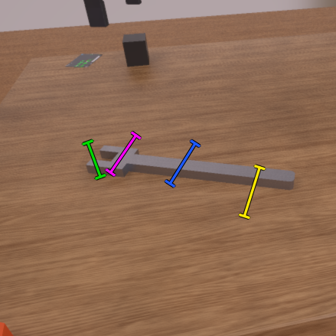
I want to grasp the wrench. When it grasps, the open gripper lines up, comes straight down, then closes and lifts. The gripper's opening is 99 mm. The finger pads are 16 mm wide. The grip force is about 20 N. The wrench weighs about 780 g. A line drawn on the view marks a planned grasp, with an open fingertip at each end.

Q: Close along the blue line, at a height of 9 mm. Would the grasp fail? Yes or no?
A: No
